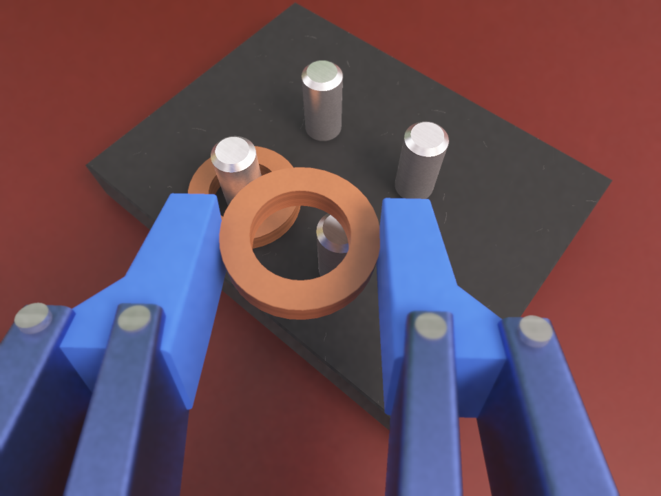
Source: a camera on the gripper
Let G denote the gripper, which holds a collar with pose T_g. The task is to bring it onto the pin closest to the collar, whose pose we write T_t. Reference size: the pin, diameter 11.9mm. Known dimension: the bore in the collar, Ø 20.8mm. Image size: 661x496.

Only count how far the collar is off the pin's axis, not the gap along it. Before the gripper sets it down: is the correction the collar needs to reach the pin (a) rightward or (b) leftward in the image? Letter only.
a
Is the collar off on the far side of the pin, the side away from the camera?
No
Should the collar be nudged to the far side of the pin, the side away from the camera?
Yes
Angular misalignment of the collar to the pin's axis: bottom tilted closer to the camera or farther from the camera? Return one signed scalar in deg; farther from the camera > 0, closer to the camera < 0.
0
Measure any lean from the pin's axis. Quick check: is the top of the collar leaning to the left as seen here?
No.
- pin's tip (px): (341, 227)
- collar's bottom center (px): (300, 246)
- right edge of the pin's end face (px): (359, 227)
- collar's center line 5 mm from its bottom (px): (300, 236)
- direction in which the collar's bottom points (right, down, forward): [-0.05, 0.44, 0.89]
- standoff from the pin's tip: 7 mm
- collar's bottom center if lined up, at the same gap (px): (341, 211)
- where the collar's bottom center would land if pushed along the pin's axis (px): (302, 261)
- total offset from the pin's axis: 13 mm
